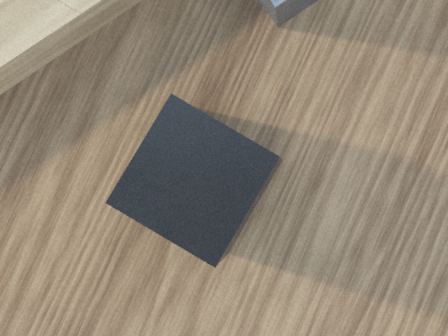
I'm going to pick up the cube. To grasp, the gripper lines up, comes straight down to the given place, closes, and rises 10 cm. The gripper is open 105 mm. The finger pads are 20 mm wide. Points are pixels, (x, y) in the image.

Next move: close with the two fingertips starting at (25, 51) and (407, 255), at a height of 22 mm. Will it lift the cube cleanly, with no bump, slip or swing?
Yes
